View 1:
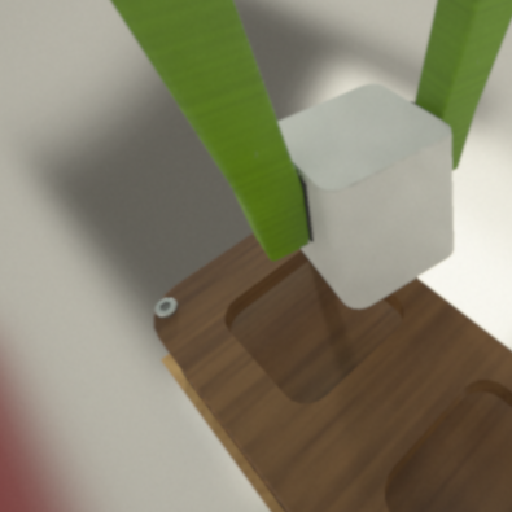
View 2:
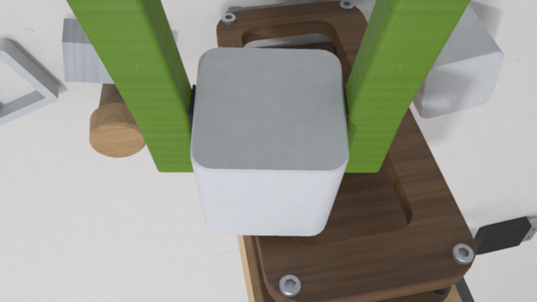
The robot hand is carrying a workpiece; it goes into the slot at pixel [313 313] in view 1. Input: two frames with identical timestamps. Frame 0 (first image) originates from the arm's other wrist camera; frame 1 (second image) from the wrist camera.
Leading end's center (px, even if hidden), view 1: [374, 245]
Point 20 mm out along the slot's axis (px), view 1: [303, 265]
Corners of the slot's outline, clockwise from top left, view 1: [214, 314], [321, 235], [414, 312], [303, 416]
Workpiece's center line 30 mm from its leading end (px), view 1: [357, 149]
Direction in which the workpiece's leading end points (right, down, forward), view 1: [0.13, 0.76, 0.63]
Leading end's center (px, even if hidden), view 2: [265, 180]
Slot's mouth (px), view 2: [338, 183]
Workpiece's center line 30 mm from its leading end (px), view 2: [269, 118]
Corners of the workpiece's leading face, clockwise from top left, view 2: [212, 131], [319, 133], [325, 235], [205, 233]
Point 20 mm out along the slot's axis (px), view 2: [348, 140]
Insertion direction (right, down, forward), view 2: [-0.01, 0.61, 0.79]
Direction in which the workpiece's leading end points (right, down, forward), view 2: [-0.03, 0.50, 0.87]
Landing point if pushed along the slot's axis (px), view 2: [265, 195]
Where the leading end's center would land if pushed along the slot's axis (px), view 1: [374, 262]

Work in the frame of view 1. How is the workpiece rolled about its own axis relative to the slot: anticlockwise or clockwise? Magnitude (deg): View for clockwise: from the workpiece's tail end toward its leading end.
Clockwise, 11°

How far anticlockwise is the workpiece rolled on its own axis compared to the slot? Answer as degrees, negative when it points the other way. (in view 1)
-11

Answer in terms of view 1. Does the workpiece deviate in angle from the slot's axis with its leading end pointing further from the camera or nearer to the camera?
Nearer

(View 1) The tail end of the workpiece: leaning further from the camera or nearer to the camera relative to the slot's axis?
Further

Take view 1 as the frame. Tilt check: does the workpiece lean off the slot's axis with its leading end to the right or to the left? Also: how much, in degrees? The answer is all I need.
Right, 4°

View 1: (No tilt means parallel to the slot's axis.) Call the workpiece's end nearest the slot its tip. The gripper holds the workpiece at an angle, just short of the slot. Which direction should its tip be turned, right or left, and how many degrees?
Left, 4 degrees

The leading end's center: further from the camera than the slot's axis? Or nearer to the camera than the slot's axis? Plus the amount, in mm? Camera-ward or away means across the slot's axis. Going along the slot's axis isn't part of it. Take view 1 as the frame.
Further, 12.8 mm

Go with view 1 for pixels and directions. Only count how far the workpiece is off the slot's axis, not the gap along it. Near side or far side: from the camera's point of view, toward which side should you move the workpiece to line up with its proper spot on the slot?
Near side
